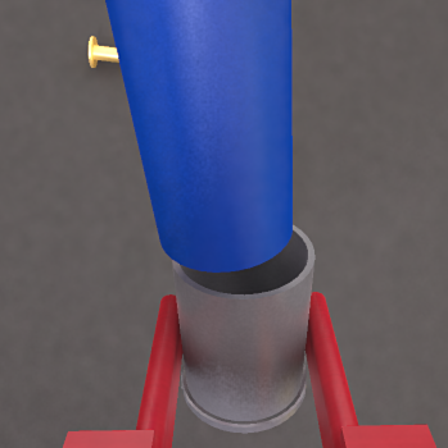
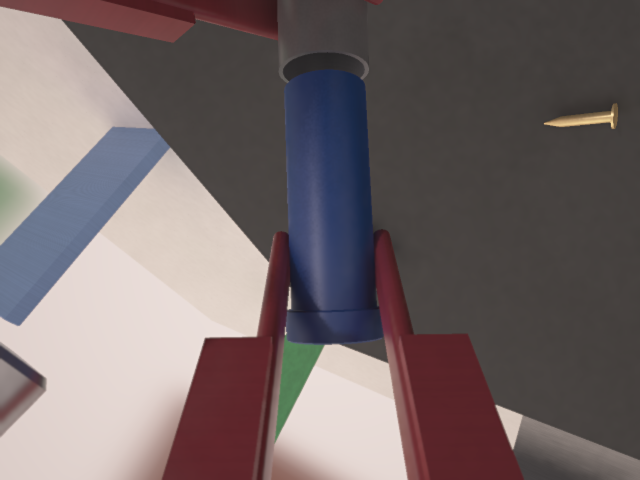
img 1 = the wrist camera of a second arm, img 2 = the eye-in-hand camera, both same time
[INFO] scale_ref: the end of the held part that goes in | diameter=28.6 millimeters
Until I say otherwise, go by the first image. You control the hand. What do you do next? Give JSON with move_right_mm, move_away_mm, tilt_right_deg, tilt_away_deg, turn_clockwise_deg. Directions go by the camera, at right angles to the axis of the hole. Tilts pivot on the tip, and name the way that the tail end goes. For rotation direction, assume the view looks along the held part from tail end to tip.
{"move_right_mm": 3.7, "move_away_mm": 3.3, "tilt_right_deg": 4, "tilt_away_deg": 2, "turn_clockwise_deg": 0}
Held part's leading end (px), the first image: [225, 228]
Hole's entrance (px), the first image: [243, 252]
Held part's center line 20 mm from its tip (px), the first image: [215, 141]
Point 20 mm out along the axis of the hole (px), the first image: [242, 172]
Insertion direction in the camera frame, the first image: [0.01, 0.73, 0.69]
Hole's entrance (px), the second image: [323, 72]
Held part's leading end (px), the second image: [324, 90]
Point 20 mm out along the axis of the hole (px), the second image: [324, 126]
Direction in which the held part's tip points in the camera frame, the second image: [-0.04, -0.99, 0.10]
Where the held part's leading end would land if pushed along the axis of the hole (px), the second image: [324, 66]
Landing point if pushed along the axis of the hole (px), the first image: [227, 261]
